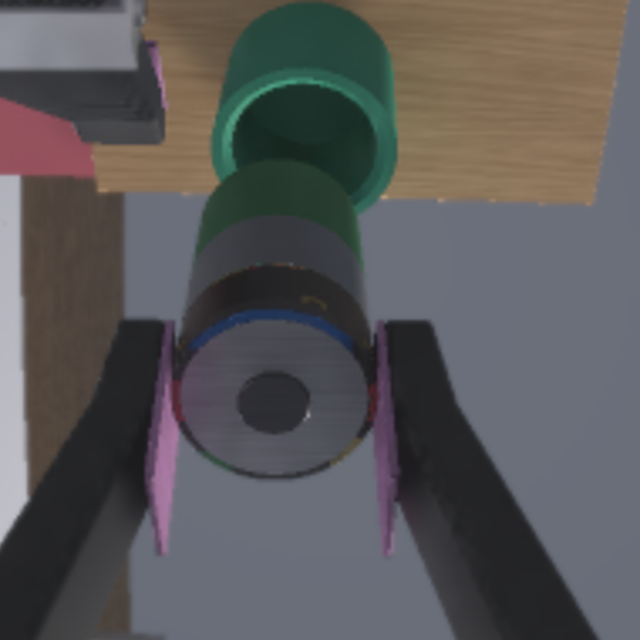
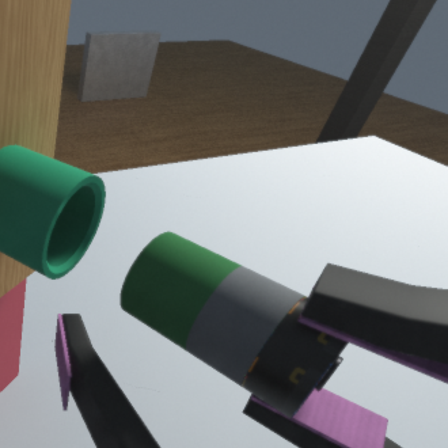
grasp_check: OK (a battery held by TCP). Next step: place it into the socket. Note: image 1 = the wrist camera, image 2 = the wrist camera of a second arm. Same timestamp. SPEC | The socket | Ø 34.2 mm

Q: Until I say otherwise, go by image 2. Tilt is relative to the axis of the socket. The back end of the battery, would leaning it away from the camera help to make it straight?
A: Yes
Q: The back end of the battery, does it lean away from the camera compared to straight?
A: No
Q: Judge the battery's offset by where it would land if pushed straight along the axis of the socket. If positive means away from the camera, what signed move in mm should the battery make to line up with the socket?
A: -2.1 mm
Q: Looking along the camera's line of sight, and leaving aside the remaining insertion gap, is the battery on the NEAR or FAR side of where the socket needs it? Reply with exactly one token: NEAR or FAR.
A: FAR
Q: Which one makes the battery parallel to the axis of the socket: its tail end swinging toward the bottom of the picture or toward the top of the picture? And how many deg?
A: Up, 4 degrees
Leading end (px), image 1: x=279, y=232
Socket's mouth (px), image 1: x=303, y=152
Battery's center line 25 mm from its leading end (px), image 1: x=277, y=290
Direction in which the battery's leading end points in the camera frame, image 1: [-0.03, -0.46, 0.89]
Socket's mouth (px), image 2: x=75, y=229
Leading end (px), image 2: x=148, y=272
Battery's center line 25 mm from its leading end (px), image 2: x=210, y=307
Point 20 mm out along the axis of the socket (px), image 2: x=120, y=250
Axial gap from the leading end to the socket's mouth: 32.5 mm
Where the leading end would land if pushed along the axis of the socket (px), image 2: x=74, y=237
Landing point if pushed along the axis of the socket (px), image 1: x=288, y=151
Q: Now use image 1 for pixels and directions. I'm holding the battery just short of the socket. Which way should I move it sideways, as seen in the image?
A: Right.
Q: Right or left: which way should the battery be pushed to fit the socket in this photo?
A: It should be pushed to the right.
